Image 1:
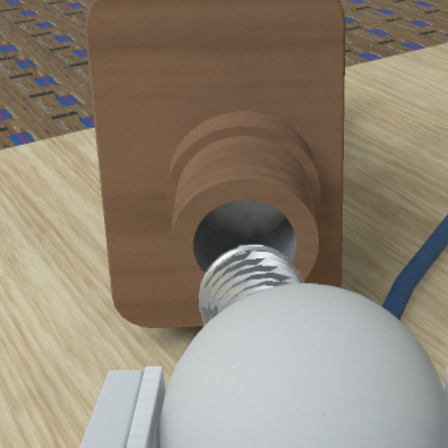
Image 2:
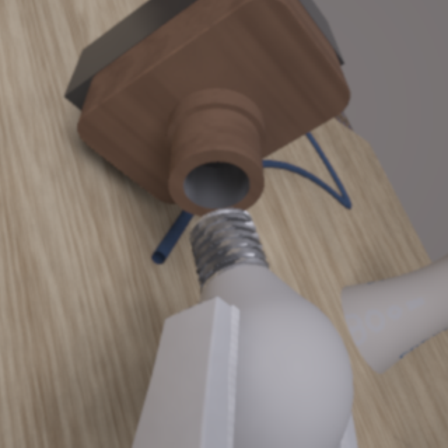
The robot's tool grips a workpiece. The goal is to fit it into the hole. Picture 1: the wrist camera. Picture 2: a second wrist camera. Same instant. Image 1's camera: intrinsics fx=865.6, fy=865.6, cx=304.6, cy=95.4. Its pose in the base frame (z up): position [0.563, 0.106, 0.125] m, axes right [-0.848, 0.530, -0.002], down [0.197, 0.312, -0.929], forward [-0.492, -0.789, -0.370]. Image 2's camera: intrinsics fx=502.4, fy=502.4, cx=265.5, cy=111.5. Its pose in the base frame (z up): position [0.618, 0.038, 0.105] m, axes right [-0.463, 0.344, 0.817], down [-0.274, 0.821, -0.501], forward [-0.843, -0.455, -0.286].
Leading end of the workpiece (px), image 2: (221, 228)
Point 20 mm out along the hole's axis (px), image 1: (246, 313)
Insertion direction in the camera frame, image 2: [-0.09, -0.60, 0.80]
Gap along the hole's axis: 15.0 mm
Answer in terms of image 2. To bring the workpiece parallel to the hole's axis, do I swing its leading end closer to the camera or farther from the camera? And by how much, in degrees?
Farther, 3°
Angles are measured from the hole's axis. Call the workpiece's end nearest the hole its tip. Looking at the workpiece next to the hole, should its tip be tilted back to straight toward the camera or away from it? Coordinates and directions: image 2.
Its tip should be tilted back away from the camera.
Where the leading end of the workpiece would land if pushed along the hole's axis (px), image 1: (248, 241)
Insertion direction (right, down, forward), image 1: [-0.07, -0.37, 0.93]
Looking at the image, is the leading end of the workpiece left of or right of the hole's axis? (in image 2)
Right
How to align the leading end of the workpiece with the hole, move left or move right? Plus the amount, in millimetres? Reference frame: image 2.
Left, 0.9 mm
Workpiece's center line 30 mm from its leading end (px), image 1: (290, 395)
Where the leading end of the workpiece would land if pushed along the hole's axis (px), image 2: (220, 185)
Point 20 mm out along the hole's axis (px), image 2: (218, 244)
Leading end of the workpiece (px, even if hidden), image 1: (249, 290)
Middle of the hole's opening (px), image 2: (217, 185)
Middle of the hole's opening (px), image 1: (244, 245)
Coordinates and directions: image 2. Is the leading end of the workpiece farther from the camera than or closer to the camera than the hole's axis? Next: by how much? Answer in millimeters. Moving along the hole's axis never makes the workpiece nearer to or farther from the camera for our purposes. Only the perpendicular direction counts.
Farther, 0.1 mm
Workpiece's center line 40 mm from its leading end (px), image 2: (267, 392)
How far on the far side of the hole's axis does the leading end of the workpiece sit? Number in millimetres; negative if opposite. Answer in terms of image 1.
-0.7
